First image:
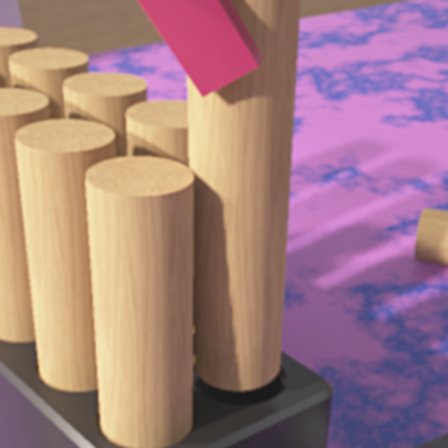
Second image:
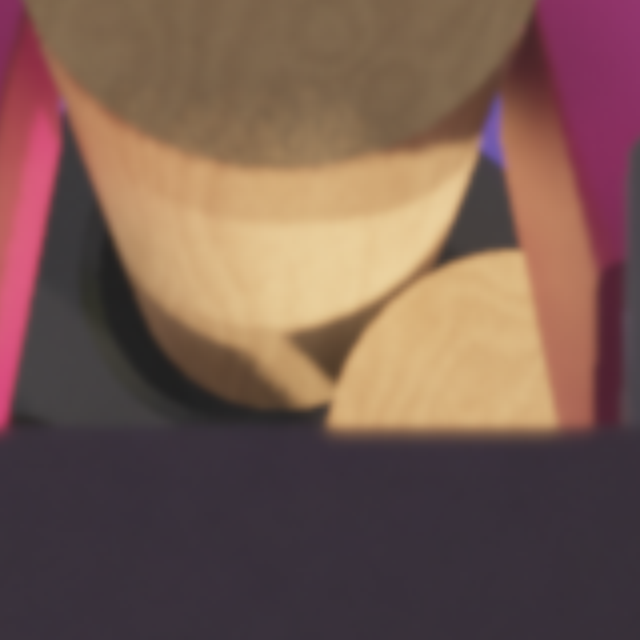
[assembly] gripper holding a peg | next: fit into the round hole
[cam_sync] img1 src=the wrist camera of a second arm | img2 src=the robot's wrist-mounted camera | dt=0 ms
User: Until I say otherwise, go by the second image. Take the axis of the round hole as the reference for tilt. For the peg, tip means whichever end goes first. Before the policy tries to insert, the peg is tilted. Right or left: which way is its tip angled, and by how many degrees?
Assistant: Left, 6 degrees
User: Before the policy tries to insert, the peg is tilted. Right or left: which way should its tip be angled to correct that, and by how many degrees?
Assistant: Right, 6 degrees
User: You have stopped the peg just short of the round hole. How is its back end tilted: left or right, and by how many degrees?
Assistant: Right, 6°
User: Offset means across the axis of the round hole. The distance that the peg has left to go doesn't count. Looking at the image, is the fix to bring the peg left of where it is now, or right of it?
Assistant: The fix is to bring it left.
